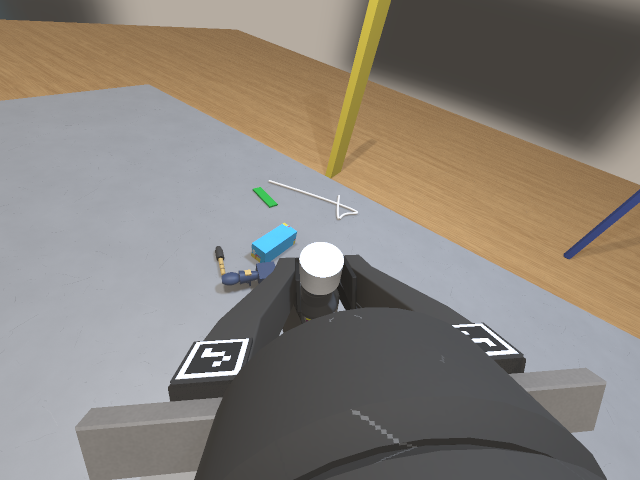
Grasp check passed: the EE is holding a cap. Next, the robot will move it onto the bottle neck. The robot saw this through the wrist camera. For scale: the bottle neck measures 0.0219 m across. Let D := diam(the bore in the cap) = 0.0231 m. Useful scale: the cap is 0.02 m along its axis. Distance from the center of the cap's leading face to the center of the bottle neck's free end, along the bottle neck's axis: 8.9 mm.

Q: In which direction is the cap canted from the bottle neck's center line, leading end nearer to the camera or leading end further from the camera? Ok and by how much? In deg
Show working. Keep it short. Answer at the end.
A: Leading end at [319, 277]
10 mm back along its center line: [320, 268]
If it were straight, that would be at [320, 268]
The difference has a component of 0.1 px further from the camera
At about 1.35 px/mm, that's 0.1 / 1.35 = 0.1 mm
Its back end leans asin(0.1 / 10) = 1° that way, so its leading end points nearer to the camera
Answer: Nearer, 1°
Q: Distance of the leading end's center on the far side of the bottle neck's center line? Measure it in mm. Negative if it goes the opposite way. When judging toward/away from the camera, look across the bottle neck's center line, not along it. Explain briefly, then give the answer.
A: Leading end at [319, 277], bottle neck at [317, 282]
Gap along the axis ≈ 8.9 mm
Pushed straight on, it lands at [319, 284]
Its miss has a component of 1.6 px nearer to the camera
Scale that way ≈ 1.3 px/mm
Offset = 1.6 / 1.3 = 1.2 mm
Answer: -1.2
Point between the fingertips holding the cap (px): [320, 269]
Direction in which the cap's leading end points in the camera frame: [-0.07, 0.66, 0.75]
